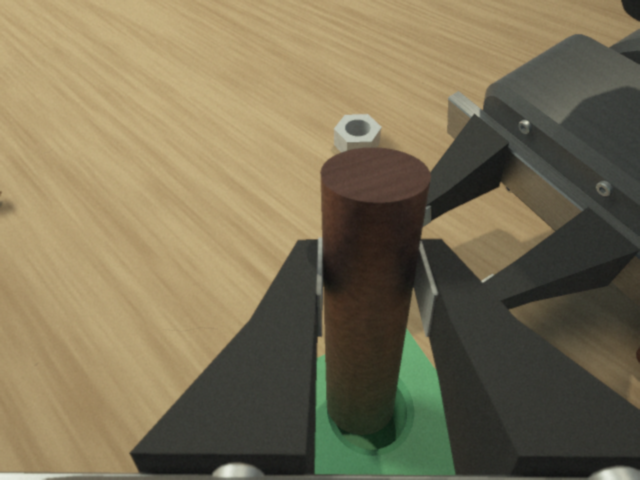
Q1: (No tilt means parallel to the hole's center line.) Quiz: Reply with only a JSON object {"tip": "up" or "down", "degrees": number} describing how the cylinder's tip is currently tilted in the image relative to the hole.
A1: {"tip": "down", "degrees": 16}

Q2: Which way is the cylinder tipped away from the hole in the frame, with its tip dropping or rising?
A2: dropping

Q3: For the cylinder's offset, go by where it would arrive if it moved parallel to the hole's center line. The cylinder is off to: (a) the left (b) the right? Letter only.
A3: a
